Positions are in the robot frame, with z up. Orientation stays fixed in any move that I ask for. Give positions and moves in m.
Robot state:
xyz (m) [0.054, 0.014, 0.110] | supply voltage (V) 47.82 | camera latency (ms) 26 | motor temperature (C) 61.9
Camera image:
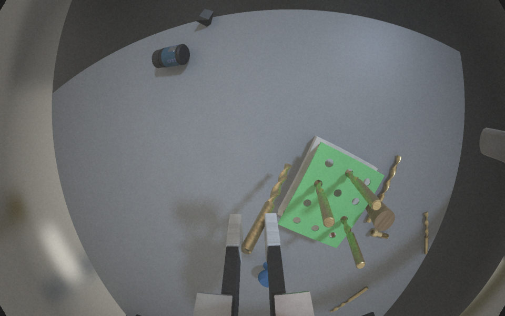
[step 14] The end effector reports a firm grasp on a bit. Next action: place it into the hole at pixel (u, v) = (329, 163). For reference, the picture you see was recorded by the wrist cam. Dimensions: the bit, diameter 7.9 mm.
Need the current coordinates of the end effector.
[0.054, 0.014, 0.110]
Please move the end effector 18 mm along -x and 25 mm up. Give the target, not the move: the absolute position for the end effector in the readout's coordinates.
[0.036, 0.014, 0.135]
